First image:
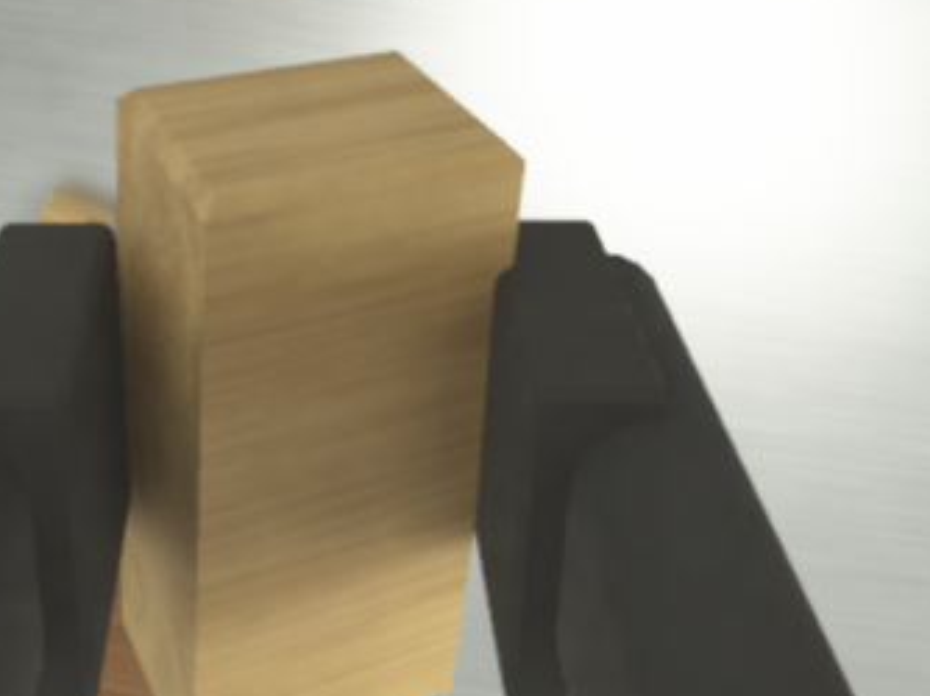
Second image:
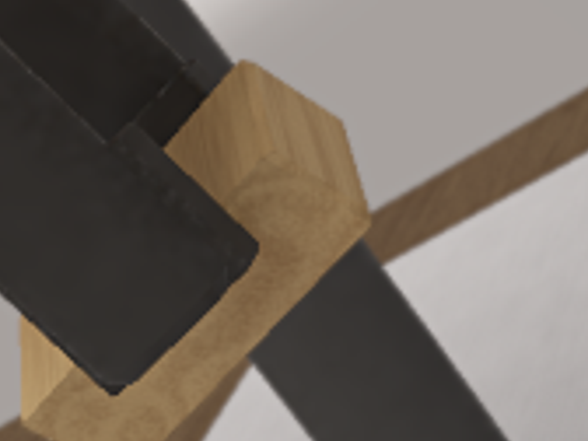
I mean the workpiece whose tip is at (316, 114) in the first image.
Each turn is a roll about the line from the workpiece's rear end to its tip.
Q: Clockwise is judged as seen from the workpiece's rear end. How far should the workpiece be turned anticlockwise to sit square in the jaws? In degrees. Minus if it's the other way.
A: 24
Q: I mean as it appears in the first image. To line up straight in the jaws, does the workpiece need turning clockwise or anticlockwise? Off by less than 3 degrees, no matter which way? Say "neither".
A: Clockwise
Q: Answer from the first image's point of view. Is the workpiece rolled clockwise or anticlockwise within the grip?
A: Anticlockwise
